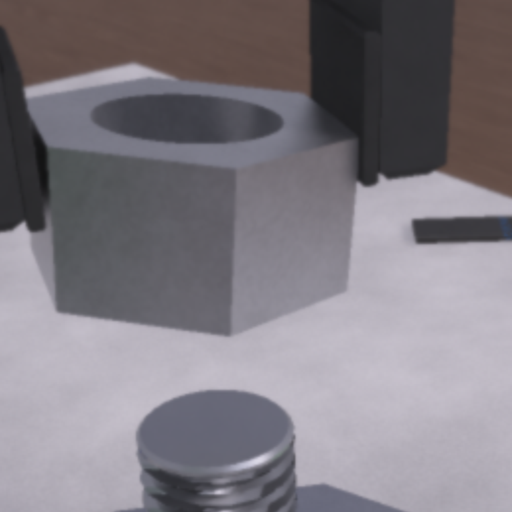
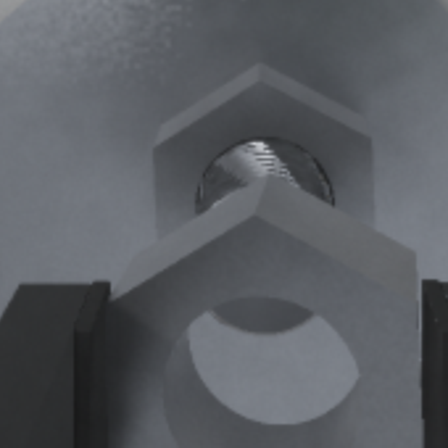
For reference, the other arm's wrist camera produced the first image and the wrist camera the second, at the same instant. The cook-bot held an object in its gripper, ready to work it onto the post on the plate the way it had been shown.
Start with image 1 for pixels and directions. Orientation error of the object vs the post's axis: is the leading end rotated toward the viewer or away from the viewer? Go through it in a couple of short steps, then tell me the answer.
If it were straight, the object would be seen about 67° from end-on
It's seen about 69° from end-on
Its tail end leans 69 - 67 = 2° away from the viewer, so its leading end points toward the viewer
So: toward
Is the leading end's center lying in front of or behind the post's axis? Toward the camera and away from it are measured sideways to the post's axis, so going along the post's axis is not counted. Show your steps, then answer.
Image 1: leading end at (185, 271), post at (214, 426)
Image 2: leading end at (277, 334), post at (265, 261)
Let g be the gap along the axis, d the offset away from image 1's camera, and s the offset to the right in image 1
s ≈ -2.2 mm
In image 1 it looks 21.2 mm out along the axis: 0.86 g + 0.51 d = 21.2
In image 2 it looks 9.5 mm out along the axis: 0.28 g + 0.94 d - 0.17 s = 9.5
Solving: g = 22.9 mm, d = 2.9 mm
So: behind
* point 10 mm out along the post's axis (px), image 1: (209, 365)
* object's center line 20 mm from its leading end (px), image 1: (187, 120)
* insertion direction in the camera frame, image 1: [0.04, 0.81, 0.58]
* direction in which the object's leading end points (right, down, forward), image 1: [-0.05, 0.84, 0.54]
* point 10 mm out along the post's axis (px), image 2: (265, 282)
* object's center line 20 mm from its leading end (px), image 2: (262, 395)
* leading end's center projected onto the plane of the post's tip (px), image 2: (276, 282)
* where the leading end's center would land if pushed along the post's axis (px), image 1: (198, 418)
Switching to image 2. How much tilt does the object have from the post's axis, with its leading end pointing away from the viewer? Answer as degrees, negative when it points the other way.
-1
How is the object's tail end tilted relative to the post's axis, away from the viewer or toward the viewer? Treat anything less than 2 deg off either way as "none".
none
